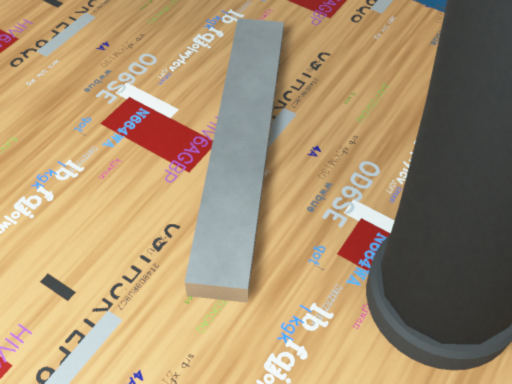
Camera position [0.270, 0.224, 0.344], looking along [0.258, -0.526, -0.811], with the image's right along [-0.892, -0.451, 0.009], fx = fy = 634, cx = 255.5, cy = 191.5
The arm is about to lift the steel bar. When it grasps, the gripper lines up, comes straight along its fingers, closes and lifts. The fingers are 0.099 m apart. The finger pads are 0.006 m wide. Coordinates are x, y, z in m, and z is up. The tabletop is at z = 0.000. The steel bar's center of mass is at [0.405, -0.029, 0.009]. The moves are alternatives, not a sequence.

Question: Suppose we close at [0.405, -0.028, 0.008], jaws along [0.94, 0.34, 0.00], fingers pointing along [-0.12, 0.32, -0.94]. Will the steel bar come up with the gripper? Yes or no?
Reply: Yes

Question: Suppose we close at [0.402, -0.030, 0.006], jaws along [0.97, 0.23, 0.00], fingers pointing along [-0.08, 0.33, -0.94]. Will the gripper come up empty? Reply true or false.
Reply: false

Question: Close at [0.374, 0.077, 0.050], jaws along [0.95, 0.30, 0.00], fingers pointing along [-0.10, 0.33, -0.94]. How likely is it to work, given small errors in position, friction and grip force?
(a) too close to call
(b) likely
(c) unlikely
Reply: c

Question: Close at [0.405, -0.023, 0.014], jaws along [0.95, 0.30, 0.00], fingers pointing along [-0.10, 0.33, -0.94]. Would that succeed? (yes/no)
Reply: yes

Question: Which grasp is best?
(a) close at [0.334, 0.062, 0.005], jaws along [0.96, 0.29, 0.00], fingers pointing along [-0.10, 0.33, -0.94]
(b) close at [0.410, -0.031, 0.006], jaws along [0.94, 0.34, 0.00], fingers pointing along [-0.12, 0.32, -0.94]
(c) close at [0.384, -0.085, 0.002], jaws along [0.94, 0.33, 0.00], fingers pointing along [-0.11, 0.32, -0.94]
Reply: (b)

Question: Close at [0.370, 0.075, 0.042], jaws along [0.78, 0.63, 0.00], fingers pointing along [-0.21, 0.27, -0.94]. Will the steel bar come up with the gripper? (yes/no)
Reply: no

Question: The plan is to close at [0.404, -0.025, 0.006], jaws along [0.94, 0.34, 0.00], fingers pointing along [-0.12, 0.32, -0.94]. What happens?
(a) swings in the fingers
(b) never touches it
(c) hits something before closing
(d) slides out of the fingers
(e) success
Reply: e
